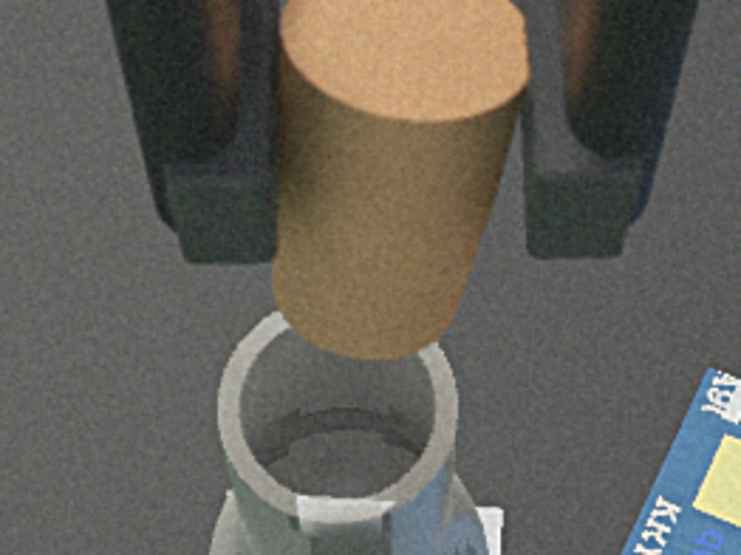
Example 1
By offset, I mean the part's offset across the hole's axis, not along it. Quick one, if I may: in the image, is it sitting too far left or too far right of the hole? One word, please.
right
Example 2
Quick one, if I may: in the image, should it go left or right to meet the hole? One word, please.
left
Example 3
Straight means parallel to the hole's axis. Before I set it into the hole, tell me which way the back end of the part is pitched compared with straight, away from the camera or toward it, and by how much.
Away from the camera by 21.7°
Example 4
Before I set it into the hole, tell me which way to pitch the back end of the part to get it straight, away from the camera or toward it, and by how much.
Toward the camera by 21.7°
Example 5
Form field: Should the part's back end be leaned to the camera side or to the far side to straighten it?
The back end should be leaned 21.7° to the camera side.
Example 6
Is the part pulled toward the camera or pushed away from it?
pushed
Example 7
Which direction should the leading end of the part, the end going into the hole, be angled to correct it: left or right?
right
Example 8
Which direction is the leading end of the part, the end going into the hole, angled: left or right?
left
